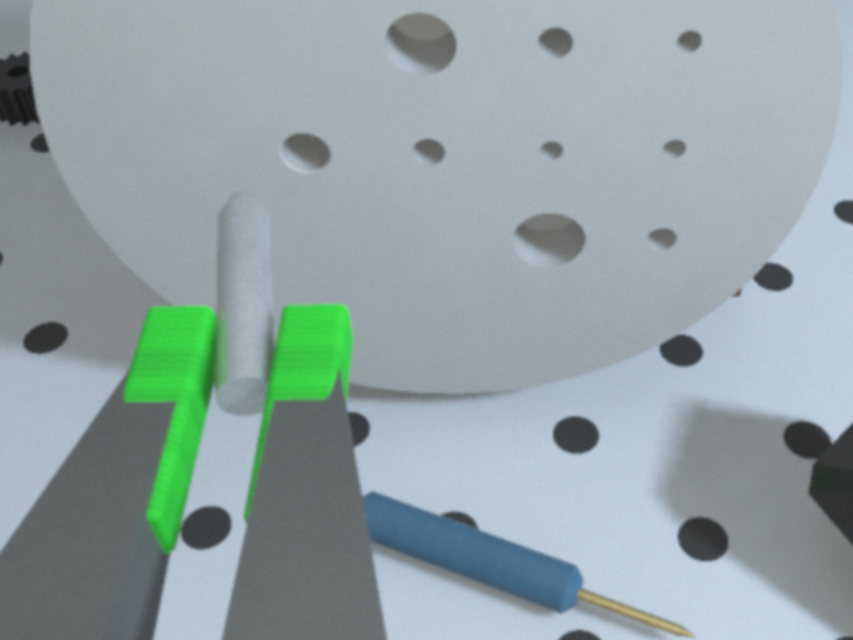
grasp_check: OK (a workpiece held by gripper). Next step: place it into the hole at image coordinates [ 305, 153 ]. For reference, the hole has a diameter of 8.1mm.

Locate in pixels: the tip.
(243, 201)
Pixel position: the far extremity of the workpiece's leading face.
(241, 211)
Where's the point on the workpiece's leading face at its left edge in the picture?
(229, 199)
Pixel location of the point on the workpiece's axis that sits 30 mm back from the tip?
(245, 344)
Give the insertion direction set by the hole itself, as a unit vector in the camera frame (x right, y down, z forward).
[-0.02, -0.72, 0.69]
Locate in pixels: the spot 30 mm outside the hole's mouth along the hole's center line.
(281, 276)
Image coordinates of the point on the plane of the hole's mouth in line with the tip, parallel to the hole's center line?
(264, 117)
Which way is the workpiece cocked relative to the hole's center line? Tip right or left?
left
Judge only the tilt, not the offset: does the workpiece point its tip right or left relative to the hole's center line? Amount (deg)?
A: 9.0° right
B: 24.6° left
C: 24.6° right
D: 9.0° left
D
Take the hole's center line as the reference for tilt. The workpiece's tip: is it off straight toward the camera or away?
Away, by 4.0°.
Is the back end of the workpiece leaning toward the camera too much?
Yes
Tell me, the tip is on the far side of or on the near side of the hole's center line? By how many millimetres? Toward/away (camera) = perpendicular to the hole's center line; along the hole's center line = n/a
near side, 5.4 mm
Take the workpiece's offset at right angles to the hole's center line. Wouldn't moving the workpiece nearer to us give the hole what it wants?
No
